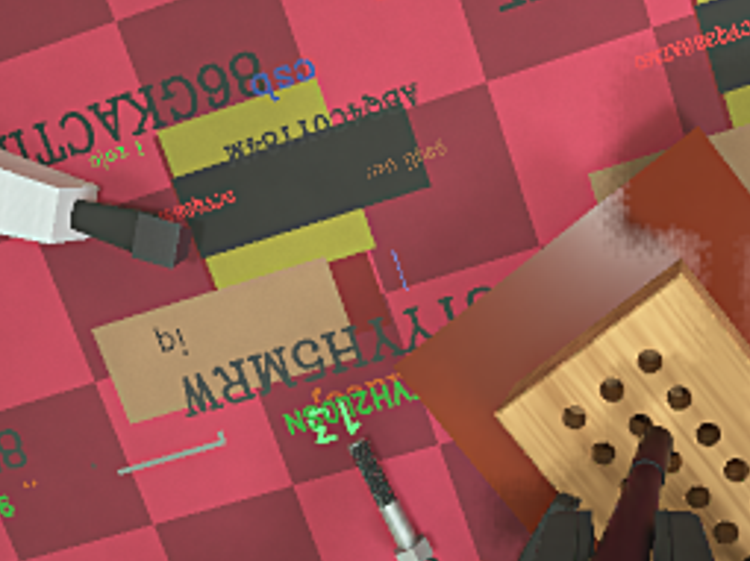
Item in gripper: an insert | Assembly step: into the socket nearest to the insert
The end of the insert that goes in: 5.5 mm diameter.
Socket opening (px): (649, 361)
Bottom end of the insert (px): (657, 441)
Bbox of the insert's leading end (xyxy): [640, 425, 673, 457]
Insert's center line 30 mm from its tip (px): (631, 529)
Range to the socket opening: 19.1 cm
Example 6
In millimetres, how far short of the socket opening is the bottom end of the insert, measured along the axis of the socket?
Can't tell exactly from this far: roughly 52 to 73 mm. A closer look would settle it.
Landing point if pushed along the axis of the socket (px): (663, 352)
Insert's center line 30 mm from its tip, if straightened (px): (651, 525)
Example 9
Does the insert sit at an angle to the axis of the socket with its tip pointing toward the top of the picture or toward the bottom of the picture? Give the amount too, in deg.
Up, 1°
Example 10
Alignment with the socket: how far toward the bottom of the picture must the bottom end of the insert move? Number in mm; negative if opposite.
2.2
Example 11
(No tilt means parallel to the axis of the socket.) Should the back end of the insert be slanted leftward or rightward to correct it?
It should be slanted rightward.
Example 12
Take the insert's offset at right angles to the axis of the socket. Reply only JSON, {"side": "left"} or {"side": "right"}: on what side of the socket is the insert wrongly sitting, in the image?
{"side": "right"}
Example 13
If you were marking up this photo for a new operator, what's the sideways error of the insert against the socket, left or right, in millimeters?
Right, 3.2 mm
